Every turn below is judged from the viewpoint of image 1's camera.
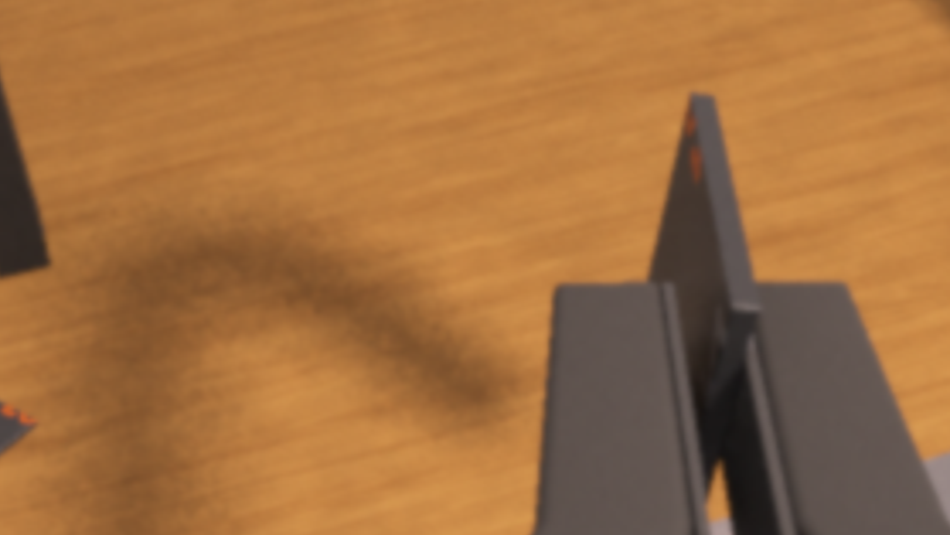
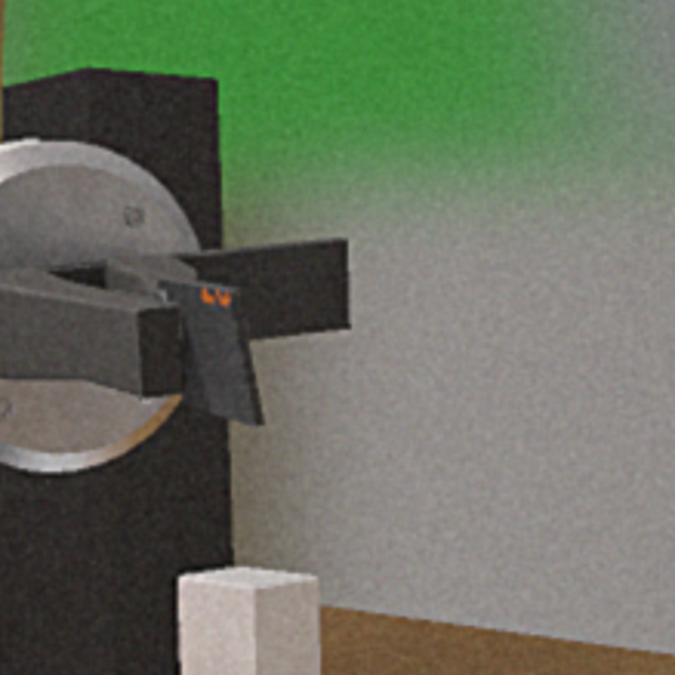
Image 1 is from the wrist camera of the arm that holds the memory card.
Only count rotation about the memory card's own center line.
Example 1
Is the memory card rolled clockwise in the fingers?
Yes
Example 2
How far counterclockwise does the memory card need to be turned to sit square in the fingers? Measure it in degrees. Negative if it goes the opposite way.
9
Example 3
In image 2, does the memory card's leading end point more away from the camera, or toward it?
Toward
